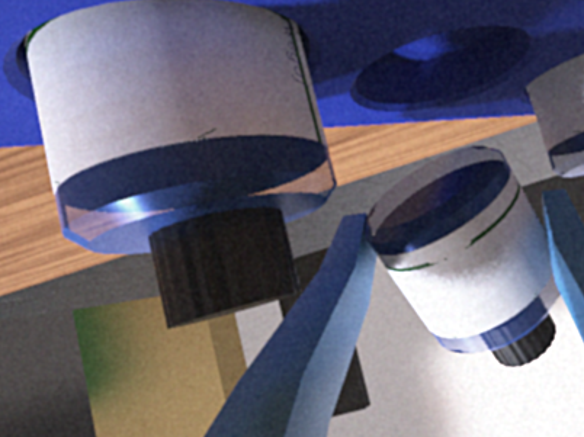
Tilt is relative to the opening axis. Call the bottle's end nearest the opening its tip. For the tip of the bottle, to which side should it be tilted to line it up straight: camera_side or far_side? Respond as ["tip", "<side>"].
["tip", "far_side"]
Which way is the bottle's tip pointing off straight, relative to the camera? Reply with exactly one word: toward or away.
toward
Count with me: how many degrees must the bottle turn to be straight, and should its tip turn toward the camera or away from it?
28 degrees, away from the camera.
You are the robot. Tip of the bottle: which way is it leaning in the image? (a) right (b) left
b
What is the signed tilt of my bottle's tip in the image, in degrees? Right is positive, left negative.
-14°
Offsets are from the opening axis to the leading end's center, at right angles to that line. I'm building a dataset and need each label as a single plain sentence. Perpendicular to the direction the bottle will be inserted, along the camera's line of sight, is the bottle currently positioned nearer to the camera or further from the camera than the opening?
It is positioned further from the camera.
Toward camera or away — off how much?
7 mm away from the camera.
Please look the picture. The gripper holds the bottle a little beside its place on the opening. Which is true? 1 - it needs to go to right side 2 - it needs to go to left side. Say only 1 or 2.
1
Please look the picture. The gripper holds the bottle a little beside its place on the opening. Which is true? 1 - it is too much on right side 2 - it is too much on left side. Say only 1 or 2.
2
